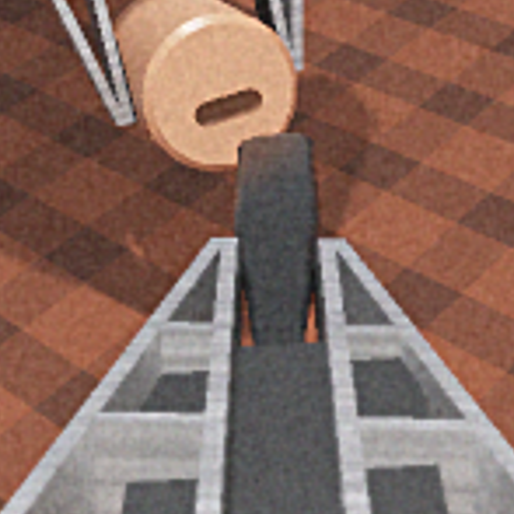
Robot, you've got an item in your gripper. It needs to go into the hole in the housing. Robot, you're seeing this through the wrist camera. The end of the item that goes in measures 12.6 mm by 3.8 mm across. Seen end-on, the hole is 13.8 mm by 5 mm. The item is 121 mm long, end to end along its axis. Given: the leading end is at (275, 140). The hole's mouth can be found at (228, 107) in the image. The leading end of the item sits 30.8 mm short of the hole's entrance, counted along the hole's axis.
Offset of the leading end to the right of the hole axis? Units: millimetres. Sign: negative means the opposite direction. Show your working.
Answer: Leading end at (275, 140), hole at (228, 107)
Gap along the axis ≈ 30.8 mm
Pushed straight in, it lands at (224, 100)
Its miss has a component of 4.7 px to the left
Scale that way ≈ 5.06 px/mm
Offset = 4.7 / 5.06 = 0.9 mm
So: -0.9

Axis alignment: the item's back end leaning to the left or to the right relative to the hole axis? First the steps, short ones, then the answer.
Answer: Leading end at (275, 140)
50 mm back along its center line: (277, 251)
If it were straight, that would be at (392, 229)
The difference has a component of 107.6 px to the left
At about 6.95 px/mm, that's 107.6 / 6.95 = 15.5 mm
Its back end leans asin(15.5 / 50) = 18° that way, so its leading end points to the right
So: left

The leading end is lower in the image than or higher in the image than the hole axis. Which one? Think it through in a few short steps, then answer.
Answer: Leading end at (275, 140), hole at (228, 107)
Gap along the axis ≈ 30.8 mm
Pushed straight in, it lands at (224, 100)
Its miss has a component of 7.6 px toward the top of the picture
Scale that way ≈ 5.14 px/mm
Offset = 7.6 / 5.14 = 1.5 mm
So: higher

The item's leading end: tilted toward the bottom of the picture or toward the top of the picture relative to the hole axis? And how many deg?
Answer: 3° up

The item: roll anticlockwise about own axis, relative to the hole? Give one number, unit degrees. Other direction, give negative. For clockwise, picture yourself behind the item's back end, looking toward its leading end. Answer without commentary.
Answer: -7

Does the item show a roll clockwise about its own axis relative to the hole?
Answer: yes

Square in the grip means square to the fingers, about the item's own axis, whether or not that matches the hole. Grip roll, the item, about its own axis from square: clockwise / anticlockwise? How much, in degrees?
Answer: 5° anticlockwise
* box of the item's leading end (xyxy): [253, 132, 298, 147]
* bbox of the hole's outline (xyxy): [194, 88, 262, 127]
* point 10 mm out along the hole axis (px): (244, 120)
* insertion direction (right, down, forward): [-0.21, -0.14, 0.97]
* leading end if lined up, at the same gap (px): (280, 148)
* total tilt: 18°
